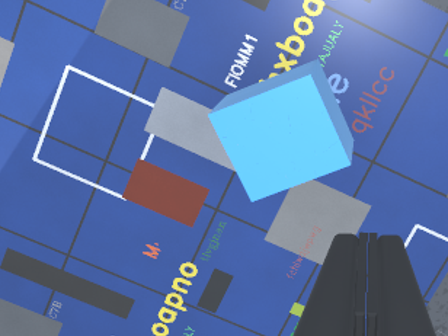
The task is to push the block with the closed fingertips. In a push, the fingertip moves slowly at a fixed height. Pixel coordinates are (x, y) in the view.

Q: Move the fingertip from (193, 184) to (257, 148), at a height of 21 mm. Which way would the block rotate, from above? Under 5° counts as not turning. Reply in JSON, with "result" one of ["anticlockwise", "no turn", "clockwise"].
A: {"result": "no turn"}
